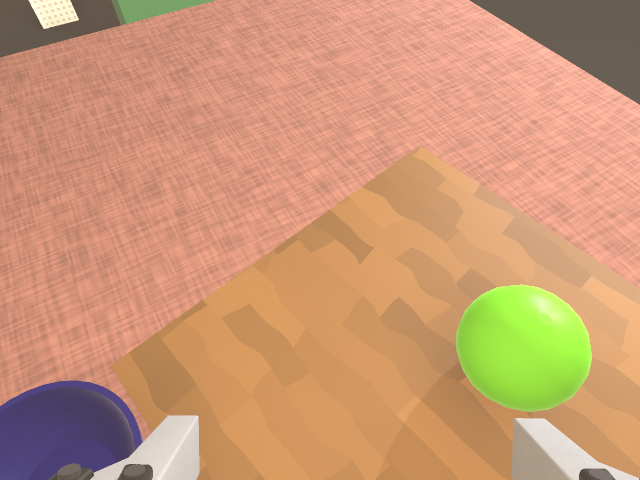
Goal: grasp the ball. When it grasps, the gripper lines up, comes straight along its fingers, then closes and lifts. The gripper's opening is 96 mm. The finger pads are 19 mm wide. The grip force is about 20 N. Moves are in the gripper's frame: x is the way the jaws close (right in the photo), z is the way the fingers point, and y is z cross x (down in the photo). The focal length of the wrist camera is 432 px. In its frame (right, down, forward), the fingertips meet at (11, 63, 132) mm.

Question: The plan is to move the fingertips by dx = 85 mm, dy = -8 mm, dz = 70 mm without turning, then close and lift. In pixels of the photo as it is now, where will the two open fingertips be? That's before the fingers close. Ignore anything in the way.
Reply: (423, 349) and (630, 350)

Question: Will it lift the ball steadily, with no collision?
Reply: Yes.

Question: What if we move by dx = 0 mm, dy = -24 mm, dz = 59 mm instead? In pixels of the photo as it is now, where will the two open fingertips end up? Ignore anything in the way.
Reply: (237, 318) and (455, 320)

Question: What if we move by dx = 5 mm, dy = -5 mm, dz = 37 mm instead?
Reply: (238, 382) and (484, 383)

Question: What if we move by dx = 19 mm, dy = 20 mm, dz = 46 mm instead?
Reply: (276, 432) and (508, 434)

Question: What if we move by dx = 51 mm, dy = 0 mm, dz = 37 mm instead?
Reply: (356, 395) and (603, 397)

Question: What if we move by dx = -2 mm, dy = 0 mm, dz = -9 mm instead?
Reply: (185, 461) and (520, 464)
